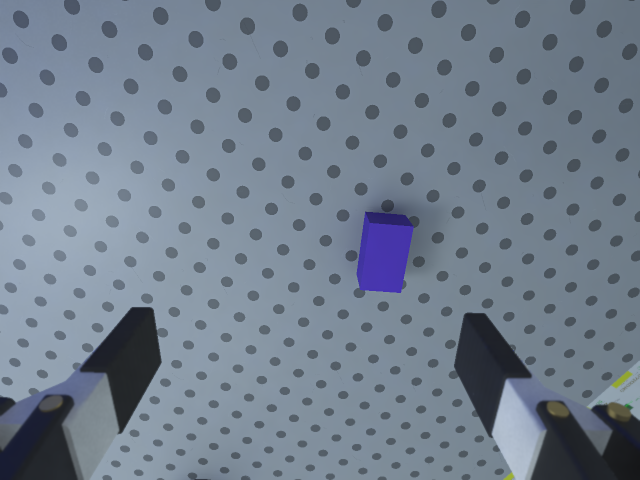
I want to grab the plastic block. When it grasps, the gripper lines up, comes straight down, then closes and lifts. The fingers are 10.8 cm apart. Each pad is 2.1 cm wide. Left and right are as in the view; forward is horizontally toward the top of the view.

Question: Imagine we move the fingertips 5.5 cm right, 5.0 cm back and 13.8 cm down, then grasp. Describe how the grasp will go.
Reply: It's held firmly, and lifts cleanly.

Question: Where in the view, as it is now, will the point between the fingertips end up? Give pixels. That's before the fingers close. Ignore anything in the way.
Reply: (386, 281)

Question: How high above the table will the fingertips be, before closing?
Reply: 1.6 cm

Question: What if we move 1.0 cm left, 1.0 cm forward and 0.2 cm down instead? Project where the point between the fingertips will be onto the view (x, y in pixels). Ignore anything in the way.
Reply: (282, 312)

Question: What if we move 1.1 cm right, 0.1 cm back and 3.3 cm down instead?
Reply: (335, 294)

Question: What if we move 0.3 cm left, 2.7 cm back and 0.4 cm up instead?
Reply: (301, 402)
